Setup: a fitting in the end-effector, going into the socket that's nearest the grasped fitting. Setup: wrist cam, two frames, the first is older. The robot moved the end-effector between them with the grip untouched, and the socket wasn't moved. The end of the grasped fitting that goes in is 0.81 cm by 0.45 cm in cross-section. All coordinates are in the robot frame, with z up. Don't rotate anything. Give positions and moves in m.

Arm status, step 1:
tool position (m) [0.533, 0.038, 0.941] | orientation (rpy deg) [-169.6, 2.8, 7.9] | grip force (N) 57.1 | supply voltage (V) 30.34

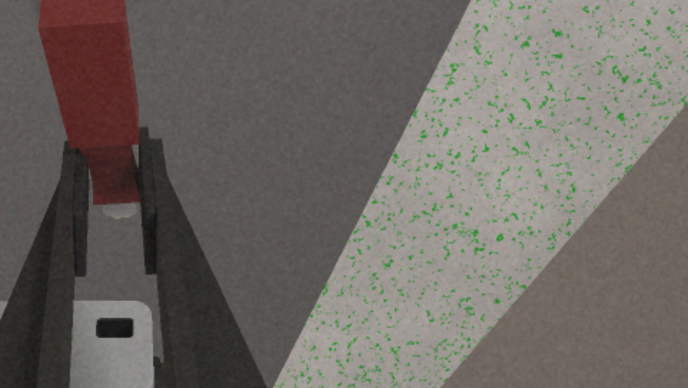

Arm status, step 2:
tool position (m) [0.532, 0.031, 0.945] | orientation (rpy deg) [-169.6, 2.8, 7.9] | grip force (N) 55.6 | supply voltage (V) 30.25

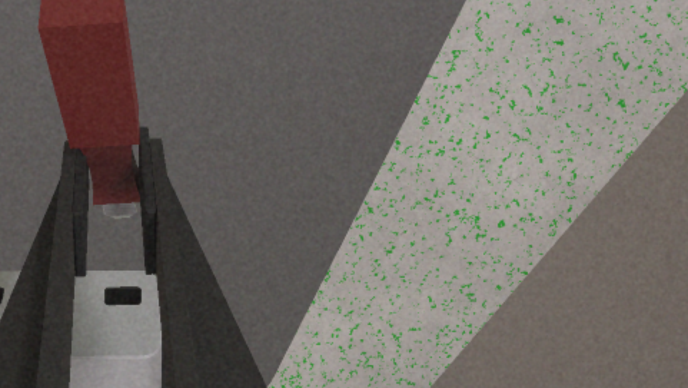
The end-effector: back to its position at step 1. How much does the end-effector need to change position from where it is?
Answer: [0.001, 0.007, -0.004]
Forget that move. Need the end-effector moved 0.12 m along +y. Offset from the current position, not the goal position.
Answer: [0.000, 0.120, 0.000]
